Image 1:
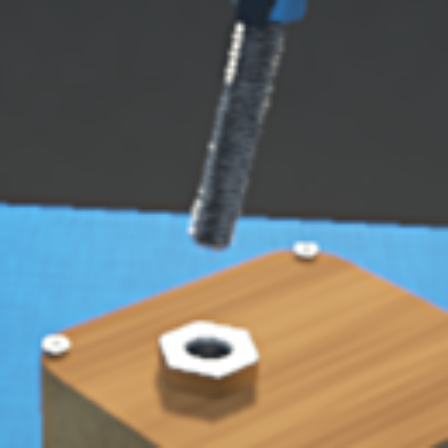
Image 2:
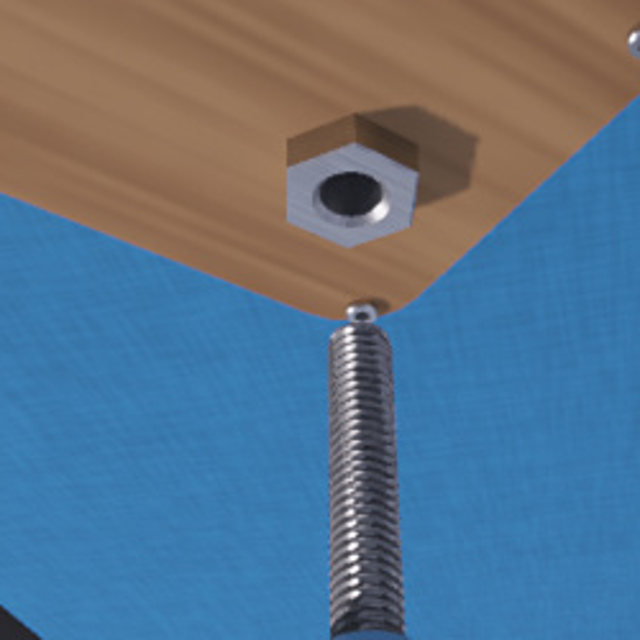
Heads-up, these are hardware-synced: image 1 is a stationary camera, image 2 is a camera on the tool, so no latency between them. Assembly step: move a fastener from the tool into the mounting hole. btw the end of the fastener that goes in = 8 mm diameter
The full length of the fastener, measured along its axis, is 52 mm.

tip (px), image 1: (210, 240)
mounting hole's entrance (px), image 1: (208, 348)
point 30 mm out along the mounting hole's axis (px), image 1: (216, 202)
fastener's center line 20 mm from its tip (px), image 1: (234, 142)
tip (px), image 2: (360, 343)
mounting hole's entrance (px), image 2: (351, 200)
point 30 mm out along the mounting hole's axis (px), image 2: (354, 391)
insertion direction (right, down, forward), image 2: [-0.03, -0.89, 0.46]
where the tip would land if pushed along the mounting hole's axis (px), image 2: (357, 203)
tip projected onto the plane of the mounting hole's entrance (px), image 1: (204, 349)
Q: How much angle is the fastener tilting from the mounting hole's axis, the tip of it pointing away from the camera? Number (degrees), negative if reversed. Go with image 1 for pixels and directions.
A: 3
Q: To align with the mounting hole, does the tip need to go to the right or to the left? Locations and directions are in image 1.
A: right
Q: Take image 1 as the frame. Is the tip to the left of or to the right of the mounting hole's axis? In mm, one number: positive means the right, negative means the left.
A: -0.7
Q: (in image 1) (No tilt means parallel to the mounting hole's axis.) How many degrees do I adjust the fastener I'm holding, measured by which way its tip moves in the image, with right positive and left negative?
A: 9°
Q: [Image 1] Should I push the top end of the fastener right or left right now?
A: Left
